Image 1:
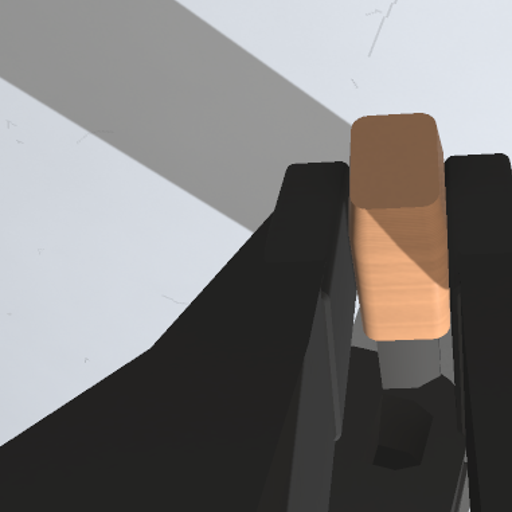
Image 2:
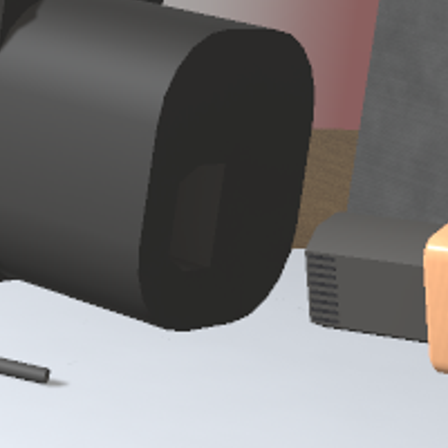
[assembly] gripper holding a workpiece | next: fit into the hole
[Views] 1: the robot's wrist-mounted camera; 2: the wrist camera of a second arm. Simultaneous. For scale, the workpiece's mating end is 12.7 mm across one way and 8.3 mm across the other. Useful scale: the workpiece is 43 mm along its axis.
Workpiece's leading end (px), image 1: [411, 350]
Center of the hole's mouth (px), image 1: [399, 433]
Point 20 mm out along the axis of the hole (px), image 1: [407, 359]
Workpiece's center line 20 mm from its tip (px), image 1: [404, 273]
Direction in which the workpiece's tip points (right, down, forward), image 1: [0.11, 0.59, 0.80]
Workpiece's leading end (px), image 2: [323, 273]
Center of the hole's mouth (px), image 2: [196, 218]
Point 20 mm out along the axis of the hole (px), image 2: [330, 257]
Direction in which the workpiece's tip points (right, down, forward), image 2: [-0.85, -0.05, 0.53]
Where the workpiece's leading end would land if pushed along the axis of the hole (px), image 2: [193, 235]
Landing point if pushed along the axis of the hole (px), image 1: [402, 422]
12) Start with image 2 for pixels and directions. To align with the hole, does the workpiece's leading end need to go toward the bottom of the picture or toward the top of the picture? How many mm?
2 mm up
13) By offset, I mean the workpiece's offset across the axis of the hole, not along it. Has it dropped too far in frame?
Yes
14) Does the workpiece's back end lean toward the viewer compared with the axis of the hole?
No
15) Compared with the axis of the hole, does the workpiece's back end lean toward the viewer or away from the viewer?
Away
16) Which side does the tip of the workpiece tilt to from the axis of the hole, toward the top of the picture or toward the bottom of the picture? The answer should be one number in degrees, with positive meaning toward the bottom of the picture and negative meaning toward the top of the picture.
+8
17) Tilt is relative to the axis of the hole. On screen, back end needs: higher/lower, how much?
Lower, 8°
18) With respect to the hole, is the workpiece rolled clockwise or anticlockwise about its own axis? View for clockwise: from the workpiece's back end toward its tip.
Anticlockwise
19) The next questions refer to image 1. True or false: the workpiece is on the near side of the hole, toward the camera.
False
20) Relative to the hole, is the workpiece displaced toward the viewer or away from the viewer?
Away from the viewer
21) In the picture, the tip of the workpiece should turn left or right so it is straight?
left
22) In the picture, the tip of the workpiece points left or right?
right
